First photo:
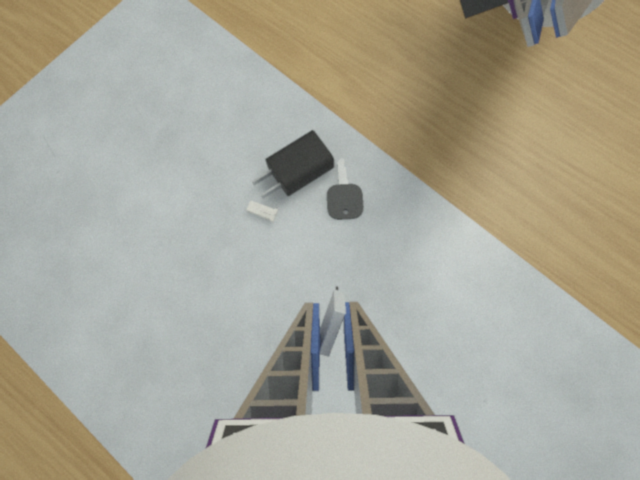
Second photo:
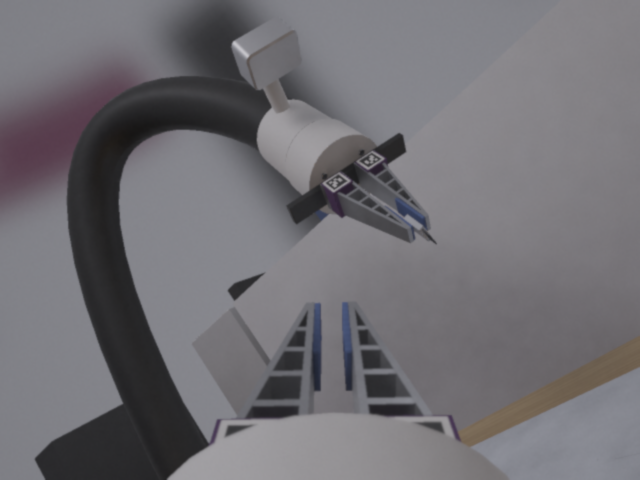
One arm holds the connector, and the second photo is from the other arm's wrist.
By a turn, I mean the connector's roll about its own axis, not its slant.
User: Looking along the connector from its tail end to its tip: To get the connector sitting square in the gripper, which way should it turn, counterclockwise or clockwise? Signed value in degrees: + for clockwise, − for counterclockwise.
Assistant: -19

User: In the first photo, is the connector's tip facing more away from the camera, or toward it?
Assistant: Away
